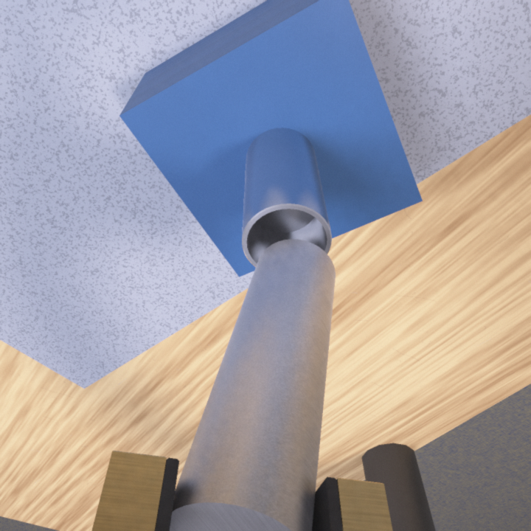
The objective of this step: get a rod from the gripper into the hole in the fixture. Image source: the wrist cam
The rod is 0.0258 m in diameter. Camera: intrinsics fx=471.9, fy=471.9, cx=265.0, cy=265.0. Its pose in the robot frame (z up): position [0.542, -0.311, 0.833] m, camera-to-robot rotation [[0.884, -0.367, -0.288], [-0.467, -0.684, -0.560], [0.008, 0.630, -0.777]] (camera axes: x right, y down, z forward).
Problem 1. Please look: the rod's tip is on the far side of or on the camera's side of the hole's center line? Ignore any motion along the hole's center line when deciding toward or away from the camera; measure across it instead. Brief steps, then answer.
Leading end at (295, 273), hole at (286, 242)
Gap along the axis ≈ 10.6 mm
Pushed straight in, it lands at (293, 254)
Its miss has a component of 11.6 px away from the camera
Scale that way ≈ 2.35 px/mm
Offset = 11.6 / 2.35 = 4.9 mm
Answer: far side

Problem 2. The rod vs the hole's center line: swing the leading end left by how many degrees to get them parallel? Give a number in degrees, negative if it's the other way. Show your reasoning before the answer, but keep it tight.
Leading end at (295, 273)
50 mm back along its center line: (269, 388)
If it were straight, that would be at (307, 406)
The difference has a component of 35.6 px left
At about 4.17 px/mm, that's 35.6 / 4.17 = 8.5 mm
Its rear end leans asin(8.5 / 50) = 10° that way, so its leading end points right
Answer: 10

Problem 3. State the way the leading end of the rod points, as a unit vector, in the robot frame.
[0.11, -0.19, -0.98]

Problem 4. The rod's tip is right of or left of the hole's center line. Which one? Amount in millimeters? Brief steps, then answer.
Leading end at (295, 273), hole at (286, 242)
Gap along the axis ≈ 10.6 mm
Pushed straight in, it lands at (293, 254)
Its miss has a component of 6.0 px right
Scale that way ≈ 2.95 px/mm
Offset = 6.0 / 2.95 = 2.0 mm
Answer: right, 2.0 mm

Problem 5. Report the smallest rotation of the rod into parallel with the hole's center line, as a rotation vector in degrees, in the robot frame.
[11, 6, 0]

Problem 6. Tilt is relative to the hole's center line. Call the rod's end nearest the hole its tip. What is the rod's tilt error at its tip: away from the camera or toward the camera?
The tip is off by 8° away from the camera.

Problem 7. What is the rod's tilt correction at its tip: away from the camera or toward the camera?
The tip needs 8° toward the camera.

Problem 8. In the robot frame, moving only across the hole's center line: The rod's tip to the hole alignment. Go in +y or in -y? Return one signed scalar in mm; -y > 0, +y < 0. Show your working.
Move right ≈ -2.0 mm, along [0.93, -0.38, 0.00]
Move away from the camera ≈ -4.9 mm, along [-0.38, -0.93, 0.00]
y: -2.0 × -0.38 + -4.9 × -0.93 = 5.3 mm
Answer: -5.3

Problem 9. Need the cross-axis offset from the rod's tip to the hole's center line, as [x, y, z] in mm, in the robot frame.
[0.0, 5.4, 0.0]

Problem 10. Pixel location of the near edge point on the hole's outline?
(283, 209)

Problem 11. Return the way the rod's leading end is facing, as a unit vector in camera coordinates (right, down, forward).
[0.17, -0.53, 0.83]

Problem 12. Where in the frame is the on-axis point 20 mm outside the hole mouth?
(289, 282)

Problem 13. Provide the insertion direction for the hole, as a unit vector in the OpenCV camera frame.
[-0.01, -0.63, 0.78]
